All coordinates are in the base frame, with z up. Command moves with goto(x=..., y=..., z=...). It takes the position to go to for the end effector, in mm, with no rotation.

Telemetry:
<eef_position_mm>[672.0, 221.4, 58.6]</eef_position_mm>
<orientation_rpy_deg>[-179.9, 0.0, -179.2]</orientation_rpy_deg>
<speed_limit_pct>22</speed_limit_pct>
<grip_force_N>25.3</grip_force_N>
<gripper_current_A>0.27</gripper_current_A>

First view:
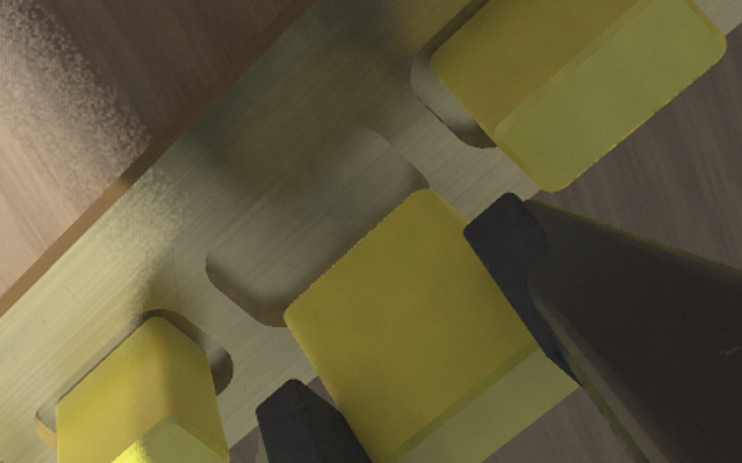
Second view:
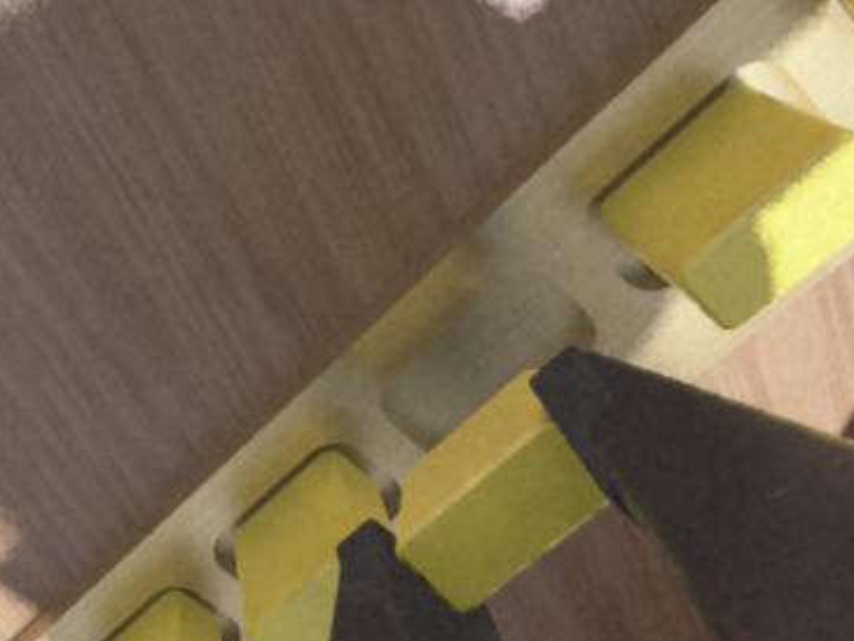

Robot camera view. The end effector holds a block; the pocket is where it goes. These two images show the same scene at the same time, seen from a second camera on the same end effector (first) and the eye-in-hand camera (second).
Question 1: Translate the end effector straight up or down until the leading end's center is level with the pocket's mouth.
goto(x=672.0, y=221.4, z=43.8)

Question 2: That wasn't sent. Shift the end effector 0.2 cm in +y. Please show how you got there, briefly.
Now at [672.0, 221.4, 58.6]
Move by [0.0, 2.0, 0.0]
x: 672.0 + 0.0 = 672.0
y: 221.4 + 2.0 = 223.4
z: 58.6 + 0.0 = 58.6
=> goto(x=672.0, y=223.4, z=58.6)
